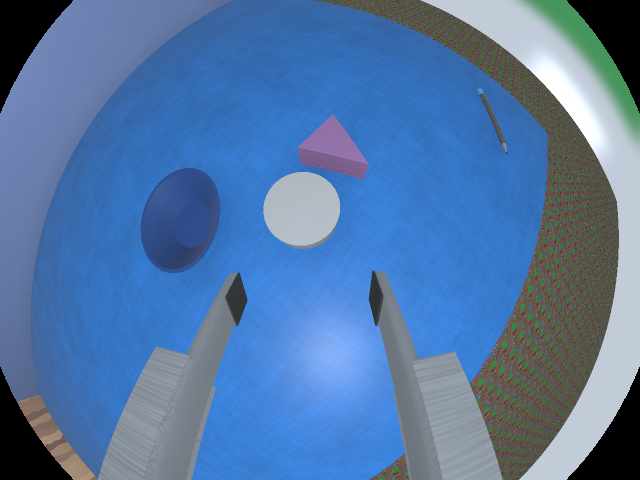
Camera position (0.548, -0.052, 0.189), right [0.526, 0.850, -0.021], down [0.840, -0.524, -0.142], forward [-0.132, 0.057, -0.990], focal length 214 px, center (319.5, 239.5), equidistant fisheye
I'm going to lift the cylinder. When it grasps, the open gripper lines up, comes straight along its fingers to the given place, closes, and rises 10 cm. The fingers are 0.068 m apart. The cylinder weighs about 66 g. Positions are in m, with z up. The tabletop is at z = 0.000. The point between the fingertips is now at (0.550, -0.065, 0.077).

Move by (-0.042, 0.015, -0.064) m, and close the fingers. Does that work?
Yes

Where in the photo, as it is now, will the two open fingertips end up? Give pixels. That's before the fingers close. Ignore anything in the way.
(262, 229) and (342, 227)

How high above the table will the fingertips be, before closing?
0.013 m

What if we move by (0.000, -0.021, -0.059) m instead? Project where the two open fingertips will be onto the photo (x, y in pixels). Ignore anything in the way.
(249, 294) and (332, 294)

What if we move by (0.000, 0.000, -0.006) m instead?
(248, 285) and (368, 284)

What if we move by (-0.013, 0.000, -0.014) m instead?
(242, 266) and (353, 265)

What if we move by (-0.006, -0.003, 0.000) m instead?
(235, 280) and (360, 278)
